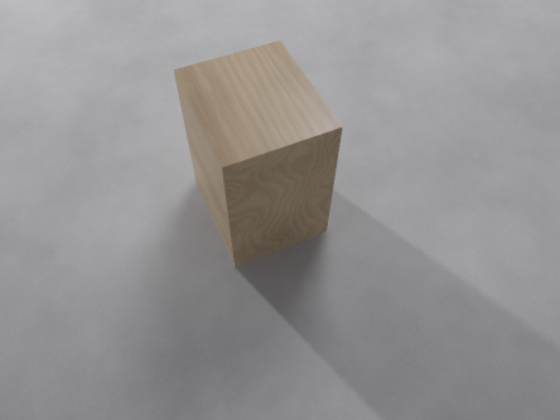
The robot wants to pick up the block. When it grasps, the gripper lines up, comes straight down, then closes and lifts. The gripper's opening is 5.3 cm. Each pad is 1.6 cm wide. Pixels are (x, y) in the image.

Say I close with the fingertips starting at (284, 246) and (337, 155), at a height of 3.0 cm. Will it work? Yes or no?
No
